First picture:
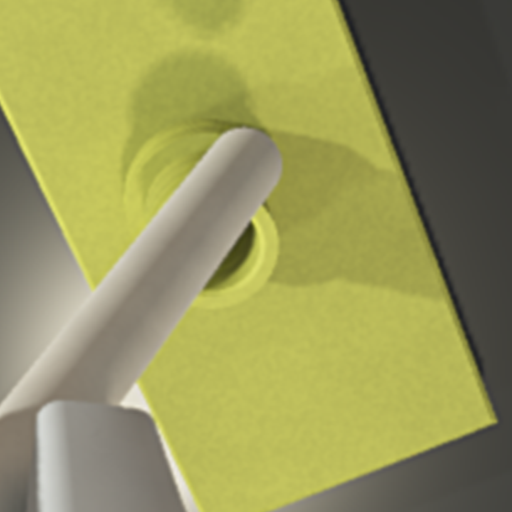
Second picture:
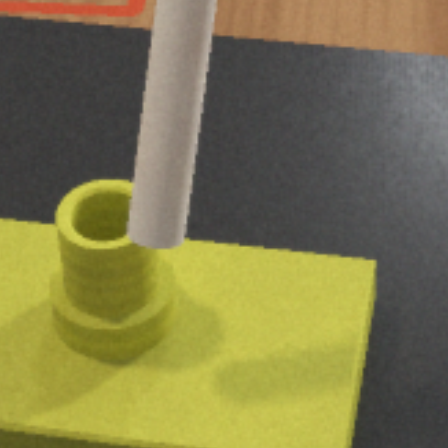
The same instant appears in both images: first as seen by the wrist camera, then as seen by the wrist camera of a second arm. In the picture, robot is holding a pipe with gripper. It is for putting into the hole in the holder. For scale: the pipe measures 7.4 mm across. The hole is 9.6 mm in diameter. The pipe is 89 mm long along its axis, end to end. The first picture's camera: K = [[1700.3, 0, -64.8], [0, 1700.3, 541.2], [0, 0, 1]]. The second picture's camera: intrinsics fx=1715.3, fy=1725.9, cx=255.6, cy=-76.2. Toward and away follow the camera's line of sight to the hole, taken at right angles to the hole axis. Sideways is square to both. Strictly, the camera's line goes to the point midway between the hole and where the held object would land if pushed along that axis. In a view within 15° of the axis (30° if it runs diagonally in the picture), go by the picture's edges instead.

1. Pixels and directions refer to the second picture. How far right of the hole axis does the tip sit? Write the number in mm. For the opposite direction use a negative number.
6
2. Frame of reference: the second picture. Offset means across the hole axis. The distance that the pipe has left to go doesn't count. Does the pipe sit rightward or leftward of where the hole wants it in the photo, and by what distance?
Rightward, 6 mm
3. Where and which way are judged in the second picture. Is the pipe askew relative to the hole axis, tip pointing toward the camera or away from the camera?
toward
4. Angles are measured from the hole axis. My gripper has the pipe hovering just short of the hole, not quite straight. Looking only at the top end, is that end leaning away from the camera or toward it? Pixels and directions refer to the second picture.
Away from the camera.
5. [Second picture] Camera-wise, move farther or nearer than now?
Farther
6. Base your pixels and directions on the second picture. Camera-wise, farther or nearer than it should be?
Nearer
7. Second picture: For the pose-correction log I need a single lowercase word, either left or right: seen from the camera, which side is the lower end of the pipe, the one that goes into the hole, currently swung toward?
left
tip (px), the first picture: (246, 163)
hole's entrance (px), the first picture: (214, 249)
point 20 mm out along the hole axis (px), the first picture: (234, 324)
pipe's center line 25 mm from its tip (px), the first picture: (169, 264)
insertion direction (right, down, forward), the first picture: [0.05, -0.50, 0.86]
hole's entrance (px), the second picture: (106, 213)
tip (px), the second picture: (155, 236)
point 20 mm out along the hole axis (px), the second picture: (95, 95)
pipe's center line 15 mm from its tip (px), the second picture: (170, 126)
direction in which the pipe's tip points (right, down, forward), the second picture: [-0.14, 0.96, 0.23]
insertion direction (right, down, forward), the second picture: [0.02, 0.83, 0.55]
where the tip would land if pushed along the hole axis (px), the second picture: (156, 254)
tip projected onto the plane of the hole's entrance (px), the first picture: (242, 153)
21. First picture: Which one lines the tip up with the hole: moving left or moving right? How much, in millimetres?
left, 6 mm
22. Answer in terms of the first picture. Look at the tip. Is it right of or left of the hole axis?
right
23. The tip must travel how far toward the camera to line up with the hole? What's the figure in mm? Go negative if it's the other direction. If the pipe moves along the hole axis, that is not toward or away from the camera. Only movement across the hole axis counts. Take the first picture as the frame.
-9
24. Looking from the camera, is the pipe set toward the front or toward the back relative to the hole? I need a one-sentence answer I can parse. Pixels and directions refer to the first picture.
It is set toward the front.
